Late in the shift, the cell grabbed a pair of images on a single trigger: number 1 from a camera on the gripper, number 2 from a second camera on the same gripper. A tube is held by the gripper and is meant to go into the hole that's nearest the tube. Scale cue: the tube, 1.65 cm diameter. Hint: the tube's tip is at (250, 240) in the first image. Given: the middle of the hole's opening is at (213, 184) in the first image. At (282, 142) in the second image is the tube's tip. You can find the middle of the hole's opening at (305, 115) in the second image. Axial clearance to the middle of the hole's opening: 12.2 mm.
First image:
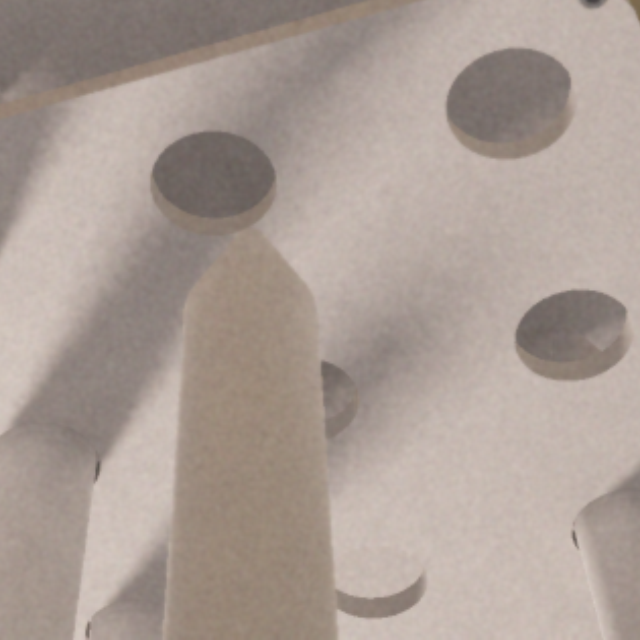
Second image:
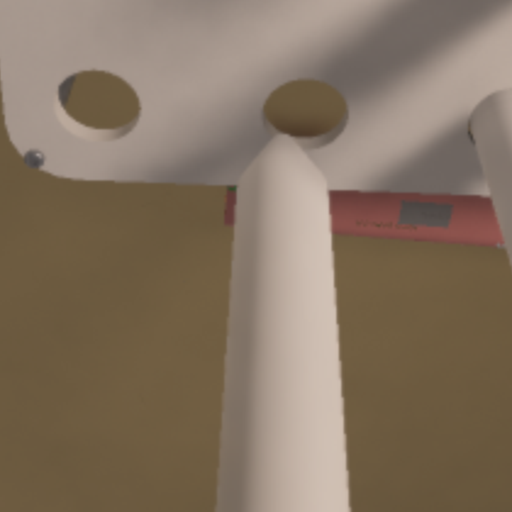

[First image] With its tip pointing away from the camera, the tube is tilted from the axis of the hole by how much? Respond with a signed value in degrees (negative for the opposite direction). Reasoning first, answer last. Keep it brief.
If it were straight, the tube would be seen about 37° from end-on
It's seen about 37° from end-on
Its back end leans 37 - 37 = 0°
Answer: 0
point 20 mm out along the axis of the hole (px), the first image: (209, 274)
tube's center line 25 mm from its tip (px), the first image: (250, 371)
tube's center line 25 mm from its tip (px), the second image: (282, 231)
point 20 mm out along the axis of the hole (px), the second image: (307, 177)
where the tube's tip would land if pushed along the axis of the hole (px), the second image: (282, 105)
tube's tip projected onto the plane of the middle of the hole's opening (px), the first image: (250, 187)

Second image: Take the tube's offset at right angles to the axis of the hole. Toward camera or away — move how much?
2.5 mm away from the camera.

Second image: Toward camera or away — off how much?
2.5 mm toward the camera.
